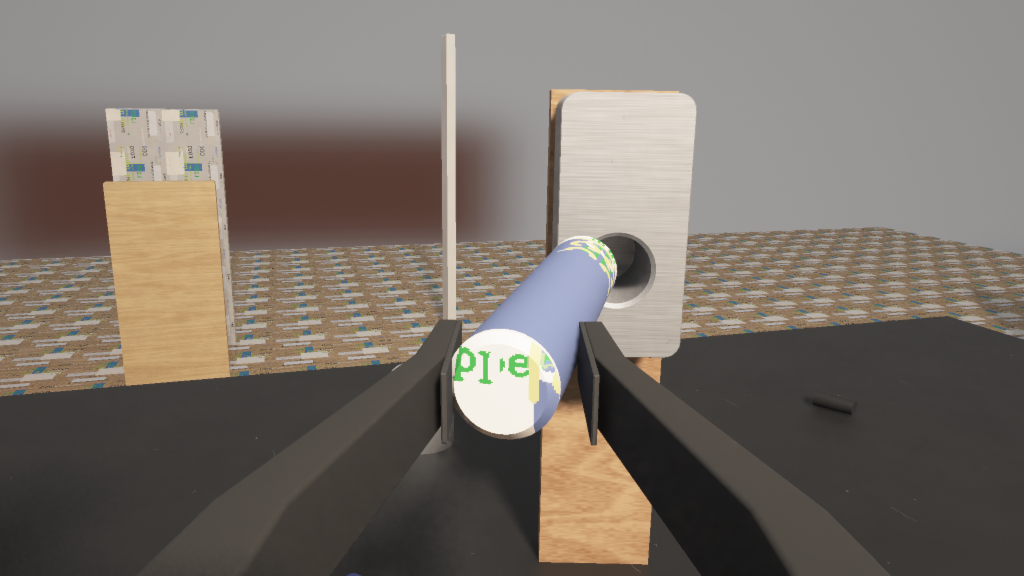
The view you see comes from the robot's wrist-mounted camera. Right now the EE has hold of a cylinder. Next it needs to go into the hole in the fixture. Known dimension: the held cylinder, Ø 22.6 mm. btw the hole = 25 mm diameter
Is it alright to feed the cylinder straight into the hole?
No. Tilt the cylinder's rear end 13° right, pivoting on its tip. Shift the cylinder 1.4 cm right and 0.5 cm down in the image. Then slide it straight in.
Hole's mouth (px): [617, 270]
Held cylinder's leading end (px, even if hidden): [583, 268]
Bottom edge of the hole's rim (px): [615, 304]
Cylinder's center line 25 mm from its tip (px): [570, 286]
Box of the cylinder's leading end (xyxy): [555, 240, 611, 295]
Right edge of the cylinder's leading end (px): [611, 270]
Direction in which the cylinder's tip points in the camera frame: [0.24, -0.24, 0.94]
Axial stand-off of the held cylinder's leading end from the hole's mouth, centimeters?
Can't tell exactly from nearly end-on: probably 1 to 3.8 cm. A side view would help.
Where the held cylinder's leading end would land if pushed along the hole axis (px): [578, 256]
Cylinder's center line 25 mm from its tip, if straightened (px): [589, 285]
